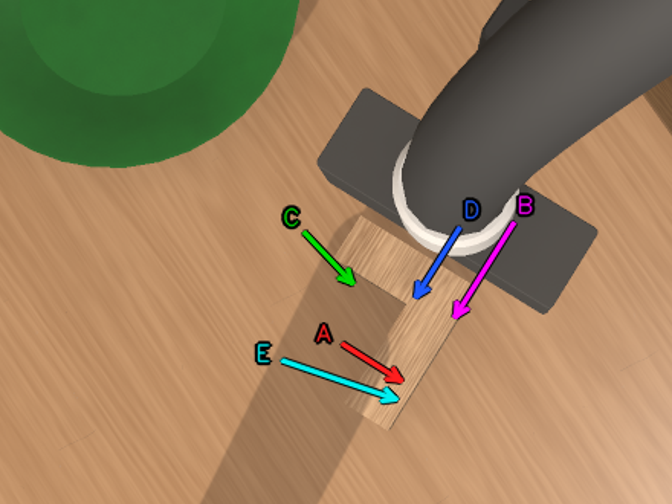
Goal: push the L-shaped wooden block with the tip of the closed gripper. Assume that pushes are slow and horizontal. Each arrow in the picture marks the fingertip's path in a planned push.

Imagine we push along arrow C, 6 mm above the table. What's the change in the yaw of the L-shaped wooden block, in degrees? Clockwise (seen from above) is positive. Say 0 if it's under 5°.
0
